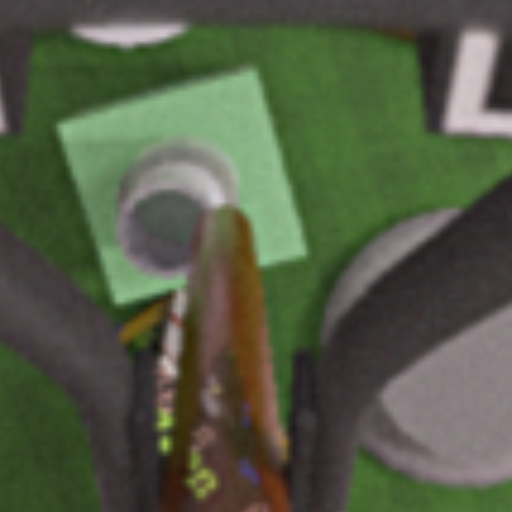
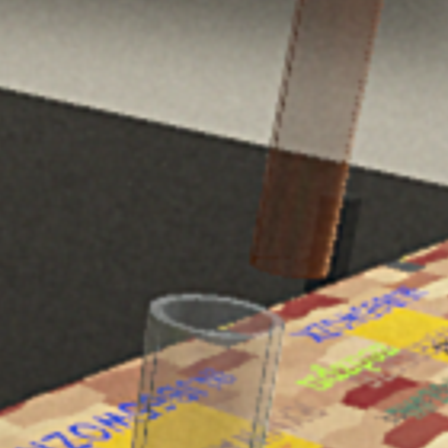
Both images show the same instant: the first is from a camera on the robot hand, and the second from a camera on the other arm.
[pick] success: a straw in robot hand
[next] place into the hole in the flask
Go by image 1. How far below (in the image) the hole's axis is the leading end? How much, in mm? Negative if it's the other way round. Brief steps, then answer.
Leading end at (224, 233), hole at (168, 230)
Gap along the axis ≈ 6.3 mm
Pushed straight in, it lands at (224, 227)
Its miss has a component of 1.9 px up in the image
Scale that way ≈ 5.45 px/mm
Offset = 1.9 / 5.45 = 0.3 mm
Answer: -0.3
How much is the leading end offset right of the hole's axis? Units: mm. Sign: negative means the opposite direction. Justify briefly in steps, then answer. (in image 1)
Leading end at (224, 233), hole at (168, 230)
Gap along the axis ≈ 6.3 mm
Pushed straight in, it lands at (224, 227)
Its miss has a component of 56.3 px right
Scale that way ≈ 5.81 px/mm
Offset = 56.3 / 5.81 = 9.7 mm
Answer: 9.7
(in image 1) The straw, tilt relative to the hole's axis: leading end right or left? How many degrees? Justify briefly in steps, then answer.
Leading end at (224, 233)
50 mm back along its center line: (224, 293)
If it were straight, that would be at (218, 289)
The difference has a component of 6.0 px right
At about 7.43 px/mm, that's 6.0 / 7.43 = 0.8 mm
Its rear end leans asin(0.8 / 50) = 1° that way, so its leading end points left
Answer: 1° left
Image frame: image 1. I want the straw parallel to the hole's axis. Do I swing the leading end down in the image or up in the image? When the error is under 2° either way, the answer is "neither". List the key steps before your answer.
Leading end at (224, 233)
50 mm back along its center line: (224, 293)
If it were straight, that would be at (218, 289)
The difference has a component of 3.6 px down in the image
At about 6.96 px/mm, that's 3.6 / 6.96 = 0.5 mm
Its rear end leans asin(0.5 / 50) = 1° that way, so its leading end points up in the image
Answer: neither
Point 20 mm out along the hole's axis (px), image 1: (161, 249)
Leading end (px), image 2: (287, 267)
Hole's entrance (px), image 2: (217, 315)
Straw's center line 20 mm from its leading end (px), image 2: (317, 112)
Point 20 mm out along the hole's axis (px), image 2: (240, 161)
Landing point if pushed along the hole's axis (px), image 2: (279, 313)
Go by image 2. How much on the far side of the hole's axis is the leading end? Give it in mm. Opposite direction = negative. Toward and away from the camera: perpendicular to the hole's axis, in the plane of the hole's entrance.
5.4
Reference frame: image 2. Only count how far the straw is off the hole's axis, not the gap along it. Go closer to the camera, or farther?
Closer.
